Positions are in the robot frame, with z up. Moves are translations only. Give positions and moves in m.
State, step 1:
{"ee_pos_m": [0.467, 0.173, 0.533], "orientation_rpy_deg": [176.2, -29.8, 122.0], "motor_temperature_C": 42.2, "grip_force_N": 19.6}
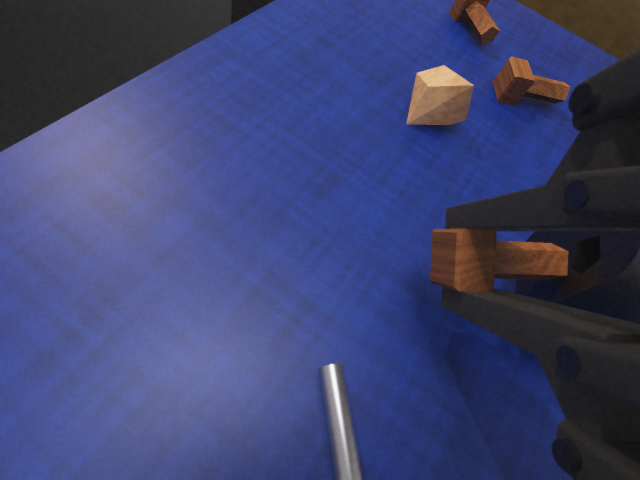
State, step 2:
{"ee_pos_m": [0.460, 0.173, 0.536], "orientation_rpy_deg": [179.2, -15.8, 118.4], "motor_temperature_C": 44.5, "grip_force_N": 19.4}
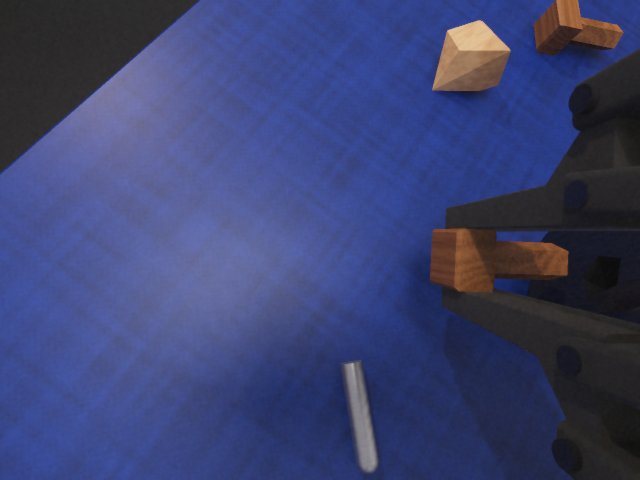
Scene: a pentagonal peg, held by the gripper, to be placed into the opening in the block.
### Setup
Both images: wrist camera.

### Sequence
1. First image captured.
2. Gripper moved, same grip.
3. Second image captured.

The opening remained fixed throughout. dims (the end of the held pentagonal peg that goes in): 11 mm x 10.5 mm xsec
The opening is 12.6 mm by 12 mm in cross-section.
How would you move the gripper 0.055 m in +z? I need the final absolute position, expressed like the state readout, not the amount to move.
[0.460, 0.173, 0.591]
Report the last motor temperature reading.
44.5 C
